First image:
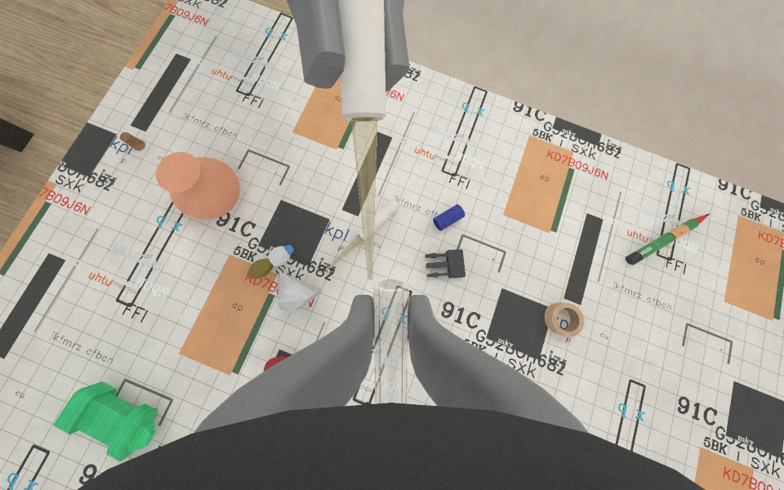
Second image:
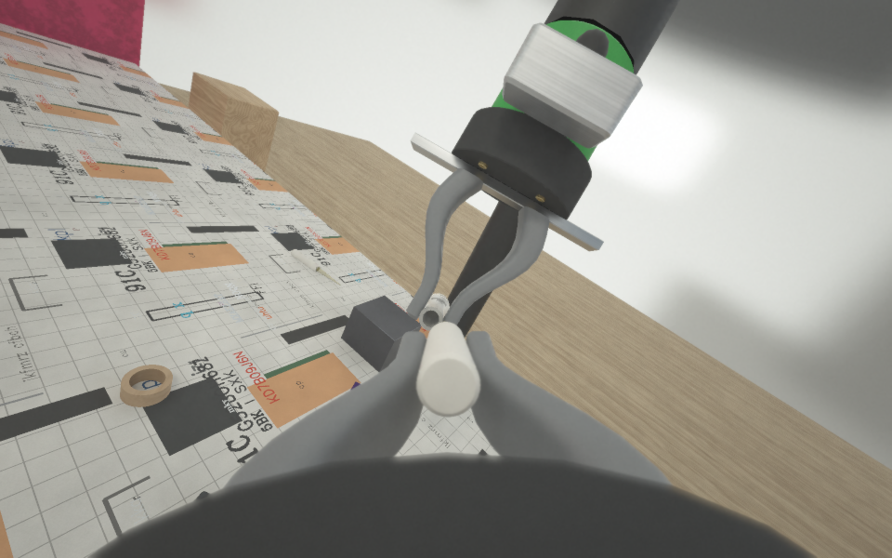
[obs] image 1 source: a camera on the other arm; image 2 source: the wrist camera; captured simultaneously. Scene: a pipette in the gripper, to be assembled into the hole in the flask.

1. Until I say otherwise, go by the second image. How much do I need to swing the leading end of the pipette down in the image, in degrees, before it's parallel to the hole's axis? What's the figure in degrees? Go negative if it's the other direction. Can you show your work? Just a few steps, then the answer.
Leading end at (444, 322)
50 mm back along its center line: (445, 338)
If it were straight, that would be at (444, 336)
The difference has a component of 2.2 px down in the image
At about 2.74 px/mm, that's 2.2 / 2.74 = 0.8 mm
Its back end leans asin(0.8 / 50) = 1° that way, so its leading end points up in the image
Answer: 1
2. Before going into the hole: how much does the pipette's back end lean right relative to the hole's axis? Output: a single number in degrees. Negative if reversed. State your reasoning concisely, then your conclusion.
Leading end at (444, 322)
50 mm back along its center line: (445, 338)
If it were straight, that would be at (444, 336)
The difference has a component of 1.5 px right
At about 2.71 px/mm, that's 1.5 / 2.71 = 0.6 mm
Its back end leans asin(0.6 / 50) = 1° that way, so its leading end points left
Answer: 1
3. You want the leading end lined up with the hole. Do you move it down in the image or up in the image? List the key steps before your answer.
Leading end at (444, 322), hole at (430, 318)
Gap along the axis ≈ 2.6 mm
Pushed straight in, it lands at (444, 322)
Its miss has a component of 3.4 px down in the image
Scale that way ≈ 1.93 px/mm
Offset = 3.4 / 1.93 = 1.8 mm
Answer: Up
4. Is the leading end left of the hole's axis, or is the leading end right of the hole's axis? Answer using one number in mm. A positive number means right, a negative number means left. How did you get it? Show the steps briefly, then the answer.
Leading end at (444, 322), hole at (430, 318)
Gap along the axis ≈ 2.6 mm
Pushed straight in, it lands at (444, 322)
Its miss has a component of 13.7 px right
Scale that way ≈ 1.91 px/mm
Offset = 13.7 / 1.91 = 7.2 mm
Answer: 7.2
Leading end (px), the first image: (370, 279)
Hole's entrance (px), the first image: (391, 284)
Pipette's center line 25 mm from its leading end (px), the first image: (367, 206)
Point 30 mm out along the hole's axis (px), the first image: (391, 198)
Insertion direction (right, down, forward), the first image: [0.00, 0.97, 0.24]
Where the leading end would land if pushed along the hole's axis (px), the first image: (370, 286)
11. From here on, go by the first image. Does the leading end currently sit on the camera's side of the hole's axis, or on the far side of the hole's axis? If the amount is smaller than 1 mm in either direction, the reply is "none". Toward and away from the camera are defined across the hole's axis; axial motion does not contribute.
Camera's side
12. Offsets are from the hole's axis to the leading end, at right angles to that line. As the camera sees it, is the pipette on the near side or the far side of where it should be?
the near side
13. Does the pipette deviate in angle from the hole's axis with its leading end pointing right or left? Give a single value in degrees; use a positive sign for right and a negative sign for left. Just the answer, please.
1
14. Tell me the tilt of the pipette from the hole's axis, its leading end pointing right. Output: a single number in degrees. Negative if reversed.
1
